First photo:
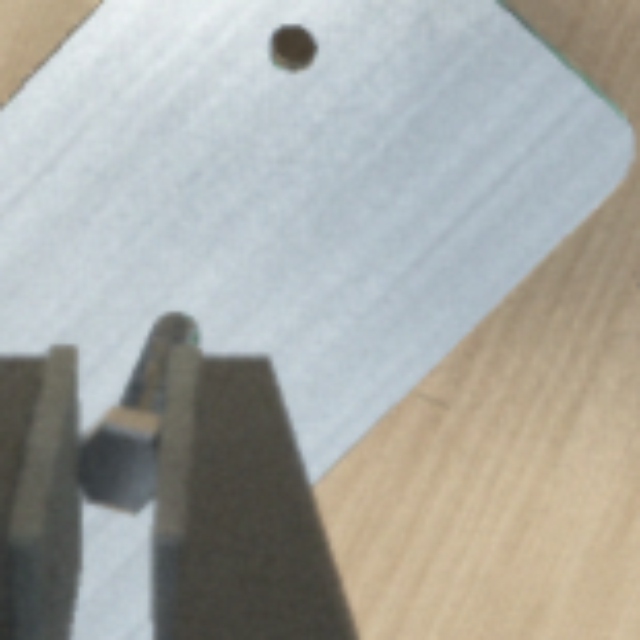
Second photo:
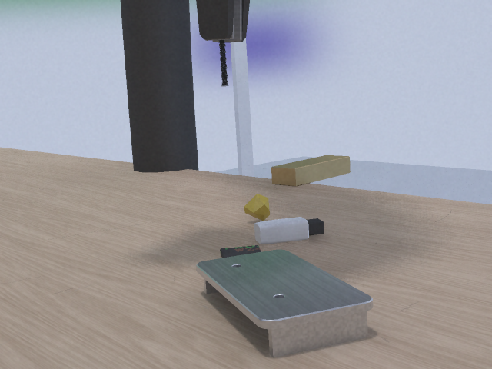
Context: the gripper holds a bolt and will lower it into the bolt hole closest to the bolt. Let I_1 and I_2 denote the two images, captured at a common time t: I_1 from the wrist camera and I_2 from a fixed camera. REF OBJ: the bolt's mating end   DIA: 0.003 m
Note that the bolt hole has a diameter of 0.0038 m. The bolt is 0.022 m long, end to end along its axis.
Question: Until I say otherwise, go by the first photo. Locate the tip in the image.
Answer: (176, 333)
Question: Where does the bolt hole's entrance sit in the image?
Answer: (292, 48)
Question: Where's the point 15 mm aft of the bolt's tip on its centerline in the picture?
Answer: (139, 423)
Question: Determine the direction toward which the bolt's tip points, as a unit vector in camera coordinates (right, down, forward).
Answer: [0.12, -0.16, 0.98]
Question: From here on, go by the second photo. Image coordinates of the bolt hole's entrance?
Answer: (236, 265)
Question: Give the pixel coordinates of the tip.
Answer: (225, 86)
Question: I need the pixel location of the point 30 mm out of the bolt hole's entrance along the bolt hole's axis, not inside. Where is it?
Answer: (232, 195)
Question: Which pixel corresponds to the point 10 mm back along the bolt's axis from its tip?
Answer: (223, 61)
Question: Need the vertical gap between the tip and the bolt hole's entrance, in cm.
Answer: 7.43
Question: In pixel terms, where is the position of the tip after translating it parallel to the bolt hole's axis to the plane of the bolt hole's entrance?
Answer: (236, 265)
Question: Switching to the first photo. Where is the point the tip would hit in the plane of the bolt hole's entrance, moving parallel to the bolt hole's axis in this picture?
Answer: (292, 47)
